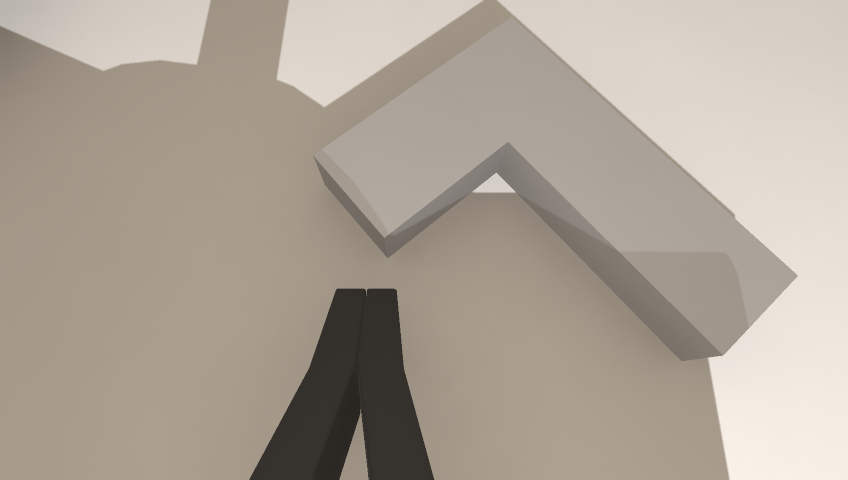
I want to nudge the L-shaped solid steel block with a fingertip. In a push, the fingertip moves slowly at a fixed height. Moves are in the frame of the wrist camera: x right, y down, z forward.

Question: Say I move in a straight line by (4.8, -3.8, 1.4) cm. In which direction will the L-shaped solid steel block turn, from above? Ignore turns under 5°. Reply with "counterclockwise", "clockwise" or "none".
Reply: none
